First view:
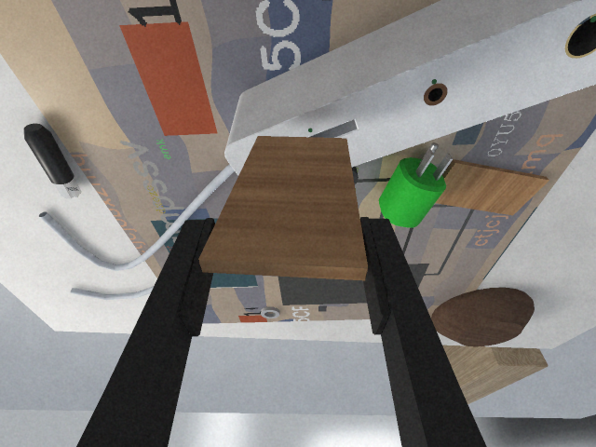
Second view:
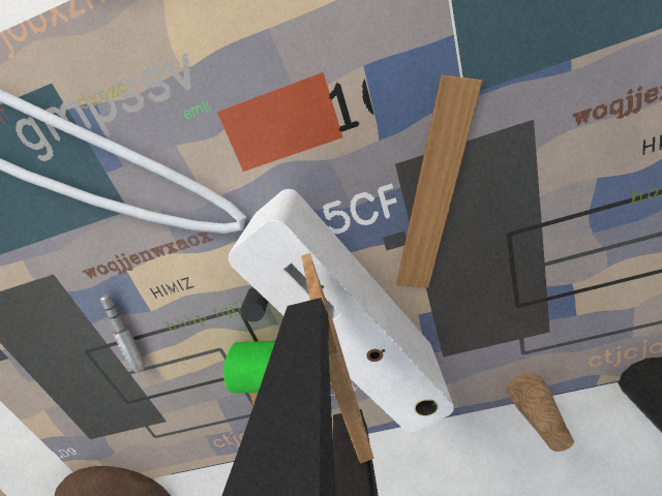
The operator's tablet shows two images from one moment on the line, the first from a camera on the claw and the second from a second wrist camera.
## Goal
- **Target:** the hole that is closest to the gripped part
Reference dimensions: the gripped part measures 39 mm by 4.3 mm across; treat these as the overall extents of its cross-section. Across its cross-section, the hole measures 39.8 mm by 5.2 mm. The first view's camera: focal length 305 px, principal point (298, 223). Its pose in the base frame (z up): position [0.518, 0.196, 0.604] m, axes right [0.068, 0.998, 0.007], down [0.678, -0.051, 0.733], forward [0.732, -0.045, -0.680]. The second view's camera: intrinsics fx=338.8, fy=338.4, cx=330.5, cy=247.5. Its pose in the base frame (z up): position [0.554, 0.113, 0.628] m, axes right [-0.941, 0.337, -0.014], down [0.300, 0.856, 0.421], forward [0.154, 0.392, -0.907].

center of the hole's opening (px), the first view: (315, 140)
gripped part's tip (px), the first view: (301, 141)
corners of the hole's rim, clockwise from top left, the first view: (274, 150), (354, 120), (357, 129), (279, 158)
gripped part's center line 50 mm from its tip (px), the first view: (292, 202)
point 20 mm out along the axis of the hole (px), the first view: (317, 166)
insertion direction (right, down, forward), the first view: [-0.01, -0.73, 0.68]
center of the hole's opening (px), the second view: (313, 292)
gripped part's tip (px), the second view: (317, 289)
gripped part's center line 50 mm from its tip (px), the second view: (333, 348)
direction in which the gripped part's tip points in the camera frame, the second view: [-0.14, -0.30, 0.94]
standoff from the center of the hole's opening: 9 mm
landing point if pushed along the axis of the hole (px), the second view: (318, 280)
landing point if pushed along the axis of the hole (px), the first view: (301, 131)
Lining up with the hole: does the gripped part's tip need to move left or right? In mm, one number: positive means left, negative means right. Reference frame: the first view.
-6
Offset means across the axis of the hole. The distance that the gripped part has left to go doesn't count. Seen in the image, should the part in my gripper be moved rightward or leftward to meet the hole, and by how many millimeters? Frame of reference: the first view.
Rightward, 6 mm
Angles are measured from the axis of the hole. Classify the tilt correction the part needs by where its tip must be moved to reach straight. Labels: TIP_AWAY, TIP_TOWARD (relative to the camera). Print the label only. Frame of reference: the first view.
TIP_TOWARD
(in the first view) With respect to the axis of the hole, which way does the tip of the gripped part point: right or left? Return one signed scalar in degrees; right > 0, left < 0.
3
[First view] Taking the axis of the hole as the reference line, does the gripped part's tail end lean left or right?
left
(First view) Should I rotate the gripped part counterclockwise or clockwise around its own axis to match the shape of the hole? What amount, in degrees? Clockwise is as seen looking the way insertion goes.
counterclockwise, 23 degrees
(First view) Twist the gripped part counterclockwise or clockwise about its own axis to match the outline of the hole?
counterclockwise
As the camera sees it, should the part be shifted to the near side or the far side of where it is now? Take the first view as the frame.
the far side
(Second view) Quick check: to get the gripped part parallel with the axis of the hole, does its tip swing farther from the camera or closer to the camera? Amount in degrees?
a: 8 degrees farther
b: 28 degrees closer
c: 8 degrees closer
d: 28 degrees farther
c
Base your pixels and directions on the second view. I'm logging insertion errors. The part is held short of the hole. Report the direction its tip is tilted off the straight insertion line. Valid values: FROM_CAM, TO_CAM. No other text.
FROM_CAM
